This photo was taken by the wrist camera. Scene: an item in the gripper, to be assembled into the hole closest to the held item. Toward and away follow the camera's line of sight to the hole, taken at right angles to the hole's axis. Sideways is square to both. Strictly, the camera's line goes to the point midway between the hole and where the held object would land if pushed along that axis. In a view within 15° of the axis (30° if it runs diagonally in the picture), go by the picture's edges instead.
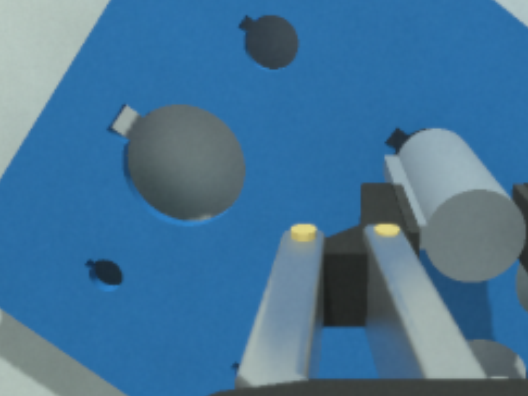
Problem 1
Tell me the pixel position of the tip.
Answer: [433, 165]

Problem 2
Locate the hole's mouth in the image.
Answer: [430, 165]

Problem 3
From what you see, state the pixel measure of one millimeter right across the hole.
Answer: 3.5

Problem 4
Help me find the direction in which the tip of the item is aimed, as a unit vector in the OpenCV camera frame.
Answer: [0.00, -0.33, 0.94]

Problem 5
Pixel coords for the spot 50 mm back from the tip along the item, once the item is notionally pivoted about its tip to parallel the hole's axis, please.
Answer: [454, 222]

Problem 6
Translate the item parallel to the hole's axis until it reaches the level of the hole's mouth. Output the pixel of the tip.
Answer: [433, 164]

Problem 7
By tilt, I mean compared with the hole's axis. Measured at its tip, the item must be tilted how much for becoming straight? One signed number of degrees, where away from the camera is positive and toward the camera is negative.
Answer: +5°

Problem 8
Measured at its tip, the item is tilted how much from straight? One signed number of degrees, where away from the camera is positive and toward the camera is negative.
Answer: -5°

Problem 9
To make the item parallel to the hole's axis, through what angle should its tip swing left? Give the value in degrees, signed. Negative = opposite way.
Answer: -4

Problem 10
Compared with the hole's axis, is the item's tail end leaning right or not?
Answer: Yes

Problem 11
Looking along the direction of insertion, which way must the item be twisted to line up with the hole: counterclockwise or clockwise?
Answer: clockwise

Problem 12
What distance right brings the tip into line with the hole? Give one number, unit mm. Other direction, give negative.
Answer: -1

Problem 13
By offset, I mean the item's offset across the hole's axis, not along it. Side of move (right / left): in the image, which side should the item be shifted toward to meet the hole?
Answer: Left
